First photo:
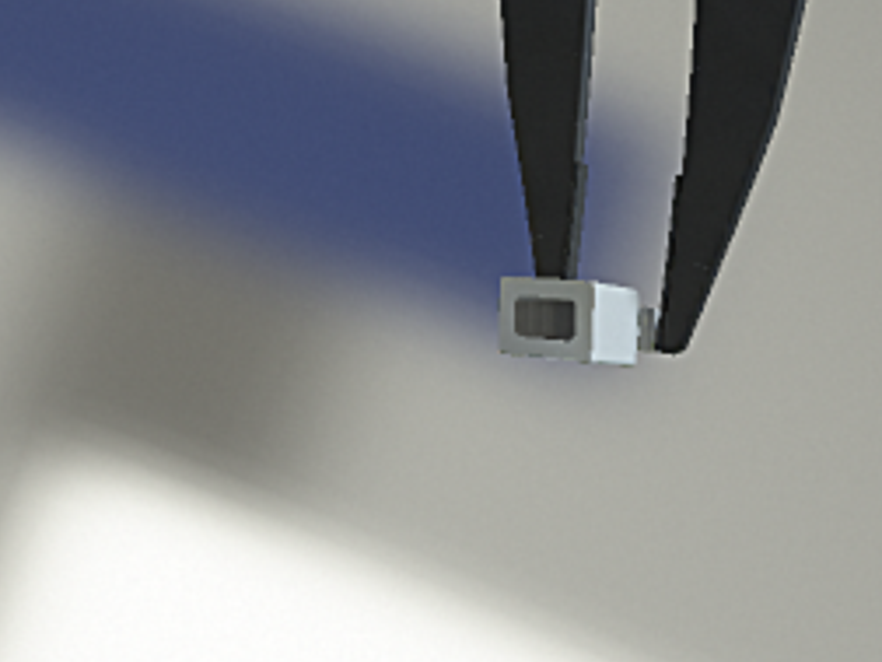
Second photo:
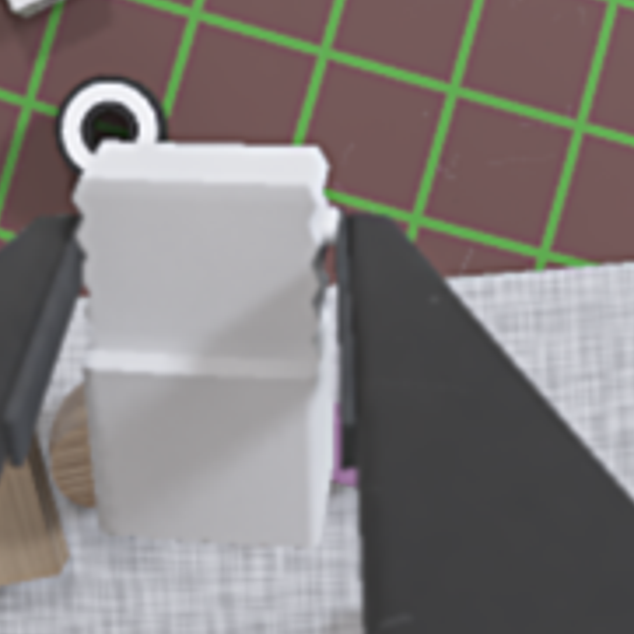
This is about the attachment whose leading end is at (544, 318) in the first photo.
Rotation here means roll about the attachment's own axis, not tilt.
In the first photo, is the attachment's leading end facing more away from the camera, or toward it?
toward
